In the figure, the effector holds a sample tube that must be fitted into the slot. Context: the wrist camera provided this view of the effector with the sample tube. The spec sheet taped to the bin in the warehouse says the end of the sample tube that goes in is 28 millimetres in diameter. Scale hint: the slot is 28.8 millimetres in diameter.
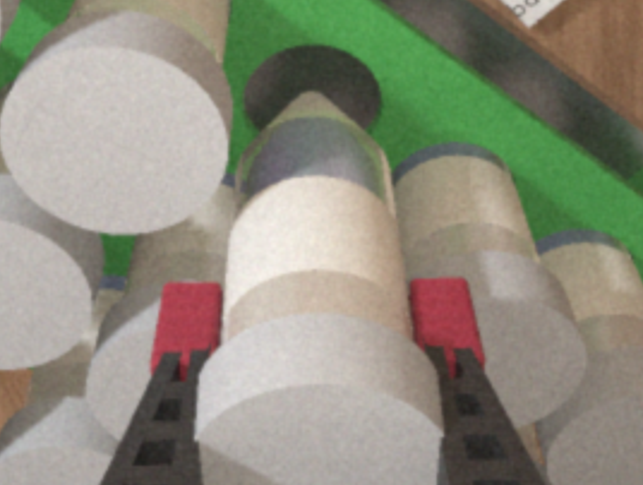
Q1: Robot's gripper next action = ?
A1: It's lined up and straight, so guide it straight in.
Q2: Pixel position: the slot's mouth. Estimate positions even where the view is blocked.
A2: [312, 105]
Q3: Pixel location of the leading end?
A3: [311, 106]
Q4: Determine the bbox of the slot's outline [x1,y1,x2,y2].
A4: [242, 44, 382, 162]
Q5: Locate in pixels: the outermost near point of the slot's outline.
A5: [310, 44]
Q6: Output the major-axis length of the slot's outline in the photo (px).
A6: 140
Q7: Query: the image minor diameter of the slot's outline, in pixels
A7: 118
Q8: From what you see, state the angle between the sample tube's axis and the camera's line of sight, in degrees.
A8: 33
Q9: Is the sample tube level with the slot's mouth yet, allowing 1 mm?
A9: Yes
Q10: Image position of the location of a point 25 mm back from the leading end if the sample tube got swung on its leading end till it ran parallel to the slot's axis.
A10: [312, 180]
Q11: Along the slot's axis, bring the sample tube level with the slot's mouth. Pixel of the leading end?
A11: [311, 105]
